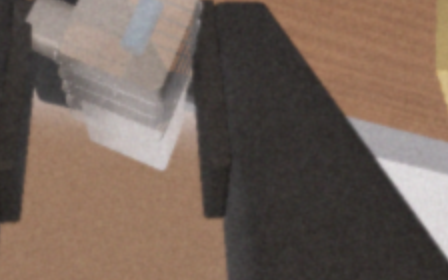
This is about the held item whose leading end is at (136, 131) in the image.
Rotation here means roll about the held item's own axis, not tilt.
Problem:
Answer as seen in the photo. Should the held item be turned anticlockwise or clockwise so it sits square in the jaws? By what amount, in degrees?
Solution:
Anticlockwise, 24°

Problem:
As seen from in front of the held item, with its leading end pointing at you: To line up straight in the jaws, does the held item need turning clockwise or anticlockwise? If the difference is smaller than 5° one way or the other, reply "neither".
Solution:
Clockwise

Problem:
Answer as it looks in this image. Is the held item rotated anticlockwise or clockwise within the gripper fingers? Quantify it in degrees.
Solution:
Clockwise, 24°

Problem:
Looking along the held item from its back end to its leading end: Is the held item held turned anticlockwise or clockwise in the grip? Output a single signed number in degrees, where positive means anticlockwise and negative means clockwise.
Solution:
-24
